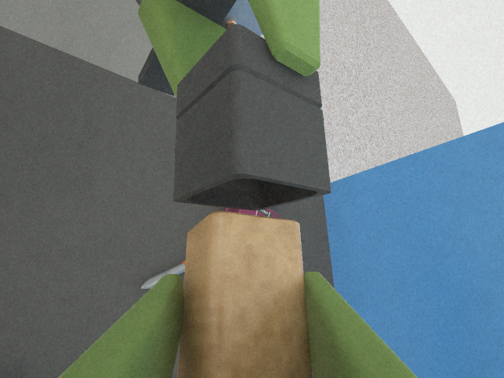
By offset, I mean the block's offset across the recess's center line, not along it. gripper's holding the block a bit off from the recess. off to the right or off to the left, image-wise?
to the left

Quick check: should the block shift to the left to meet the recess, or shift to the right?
It should shift to the right.

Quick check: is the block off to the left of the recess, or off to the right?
It's off to the left.

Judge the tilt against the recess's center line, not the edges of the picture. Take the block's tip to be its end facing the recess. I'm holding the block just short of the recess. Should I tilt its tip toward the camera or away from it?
Toward the camera.

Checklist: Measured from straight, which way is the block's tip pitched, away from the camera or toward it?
The tip is pitched 8° away from the camera.

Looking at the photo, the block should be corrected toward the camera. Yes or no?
Yes

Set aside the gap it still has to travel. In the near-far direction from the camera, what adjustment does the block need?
Move it nearer the camera.

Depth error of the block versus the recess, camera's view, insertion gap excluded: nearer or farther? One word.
farther
